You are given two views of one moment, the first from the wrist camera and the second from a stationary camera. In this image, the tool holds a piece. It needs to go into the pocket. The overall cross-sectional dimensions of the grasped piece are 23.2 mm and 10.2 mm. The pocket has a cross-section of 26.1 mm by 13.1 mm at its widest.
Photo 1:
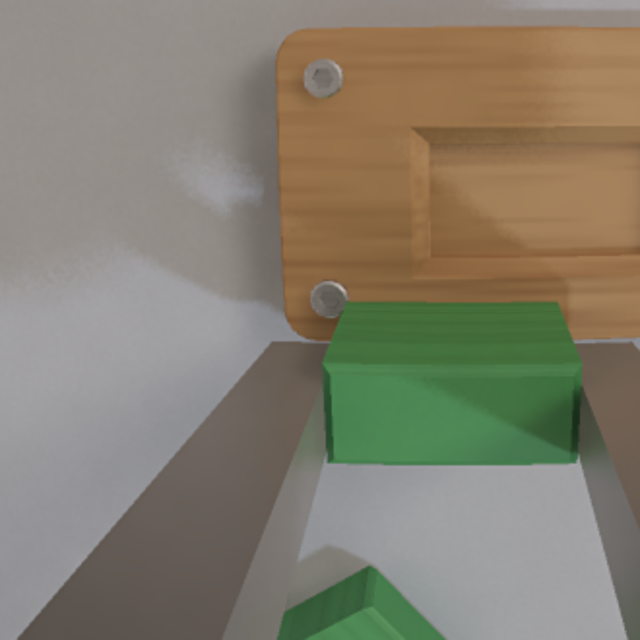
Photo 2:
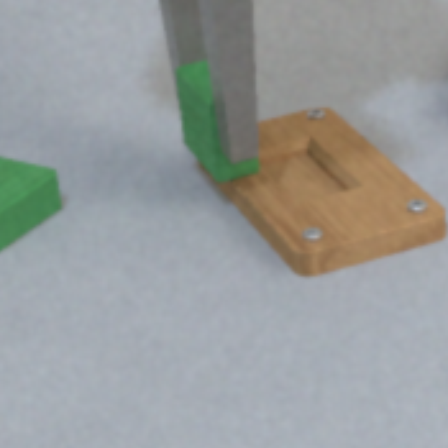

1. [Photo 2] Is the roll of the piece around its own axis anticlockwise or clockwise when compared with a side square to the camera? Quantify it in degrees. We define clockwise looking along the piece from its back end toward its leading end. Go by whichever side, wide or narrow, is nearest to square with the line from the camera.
17° anticlockwise

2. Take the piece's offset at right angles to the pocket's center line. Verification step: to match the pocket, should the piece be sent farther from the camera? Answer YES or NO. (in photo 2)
NO

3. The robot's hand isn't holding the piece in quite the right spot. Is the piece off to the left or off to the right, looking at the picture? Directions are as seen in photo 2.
It's off to the left.

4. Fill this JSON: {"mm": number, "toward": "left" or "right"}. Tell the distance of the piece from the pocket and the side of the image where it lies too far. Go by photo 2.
{"mm": 18.2, "toward": "left"}

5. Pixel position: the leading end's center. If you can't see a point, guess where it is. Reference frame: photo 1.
(452, 343)

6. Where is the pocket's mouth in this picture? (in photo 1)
(547, 203)

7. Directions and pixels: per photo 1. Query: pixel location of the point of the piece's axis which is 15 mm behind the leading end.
(452, 396)

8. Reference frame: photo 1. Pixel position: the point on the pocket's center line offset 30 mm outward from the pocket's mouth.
(588, 276)

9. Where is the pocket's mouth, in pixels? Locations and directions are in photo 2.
(302, 169)

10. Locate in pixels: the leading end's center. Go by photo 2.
(221, 160)

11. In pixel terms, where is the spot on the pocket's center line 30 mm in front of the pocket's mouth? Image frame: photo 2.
(292, 48)

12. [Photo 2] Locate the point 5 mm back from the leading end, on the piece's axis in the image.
(219, 140)

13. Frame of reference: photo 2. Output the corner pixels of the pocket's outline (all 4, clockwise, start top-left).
(254, 154), (306, 141), (351, 184), (297, 199)

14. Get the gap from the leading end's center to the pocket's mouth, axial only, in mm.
1.8

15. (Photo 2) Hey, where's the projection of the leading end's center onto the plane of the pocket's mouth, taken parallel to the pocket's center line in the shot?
(222, 167)

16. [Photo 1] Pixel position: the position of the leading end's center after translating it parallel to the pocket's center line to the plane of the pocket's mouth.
(452, 337)
